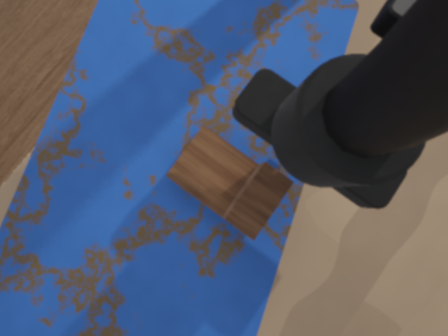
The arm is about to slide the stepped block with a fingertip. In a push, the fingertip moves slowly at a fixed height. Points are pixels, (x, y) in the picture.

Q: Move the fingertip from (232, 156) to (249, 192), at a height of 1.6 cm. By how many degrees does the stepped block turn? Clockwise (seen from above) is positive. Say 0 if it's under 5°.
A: 9
